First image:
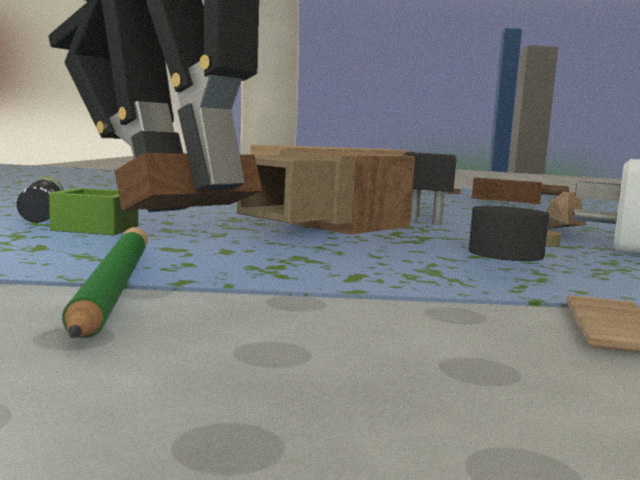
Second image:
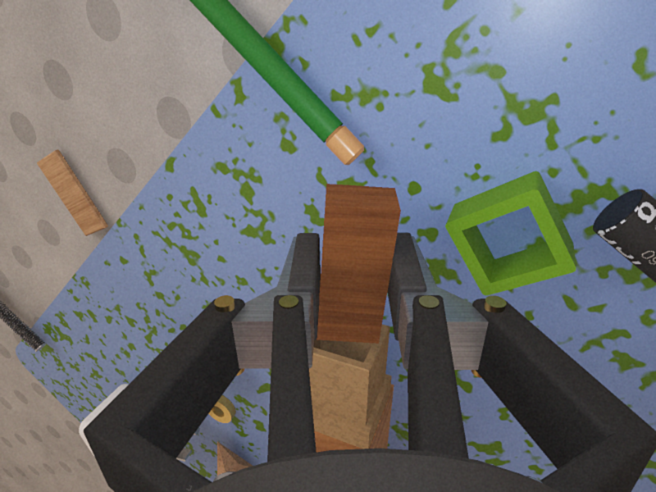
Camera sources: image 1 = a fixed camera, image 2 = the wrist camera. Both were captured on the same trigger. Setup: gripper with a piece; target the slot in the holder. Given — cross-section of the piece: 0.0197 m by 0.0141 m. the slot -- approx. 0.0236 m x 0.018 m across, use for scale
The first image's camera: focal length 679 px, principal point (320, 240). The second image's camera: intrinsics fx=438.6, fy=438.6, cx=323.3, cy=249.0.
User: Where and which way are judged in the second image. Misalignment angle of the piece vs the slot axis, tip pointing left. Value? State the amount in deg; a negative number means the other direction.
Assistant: 4

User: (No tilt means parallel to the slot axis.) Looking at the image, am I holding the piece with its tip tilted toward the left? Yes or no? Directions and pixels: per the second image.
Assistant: Yes

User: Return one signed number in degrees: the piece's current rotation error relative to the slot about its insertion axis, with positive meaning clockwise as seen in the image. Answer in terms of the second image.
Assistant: -22

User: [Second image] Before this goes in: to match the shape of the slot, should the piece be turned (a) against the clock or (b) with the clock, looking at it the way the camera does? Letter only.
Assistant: b

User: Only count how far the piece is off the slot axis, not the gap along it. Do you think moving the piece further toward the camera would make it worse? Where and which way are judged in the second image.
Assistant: Yes

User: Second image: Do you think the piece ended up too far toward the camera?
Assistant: Yes

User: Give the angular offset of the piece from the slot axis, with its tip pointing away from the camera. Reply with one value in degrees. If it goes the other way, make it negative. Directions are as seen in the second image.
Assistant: 1
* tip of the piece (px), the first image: (242, 180)
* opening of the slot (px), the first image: (262, 188)
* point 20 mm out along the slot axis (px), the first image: (224, 189)
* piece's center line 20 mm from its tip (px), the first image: (199, 181)
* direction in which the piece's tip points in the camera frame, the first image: [0.69, -0.08, 0.72]
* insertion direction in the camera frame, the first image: [0.64, -0.09, 0.76]
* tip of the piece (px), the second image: (347, 326)
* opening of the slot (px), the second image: (340, 335)
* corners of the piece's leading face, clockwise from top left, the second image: (318, 310), (375, 314), (378, 343), (316, 339)
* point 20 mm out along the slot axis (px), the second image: (340, 288)
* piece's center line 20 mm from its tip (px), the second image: (352, 277)
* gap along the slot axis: 8 mm
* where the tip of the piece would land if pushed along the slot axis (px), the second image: (346, 343)
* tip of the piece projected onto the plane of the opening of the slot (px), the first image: (256, 179)

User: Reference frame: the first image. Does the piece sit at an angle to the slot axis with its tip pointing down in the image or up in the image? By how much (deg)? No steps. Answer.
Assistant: 0 degrees
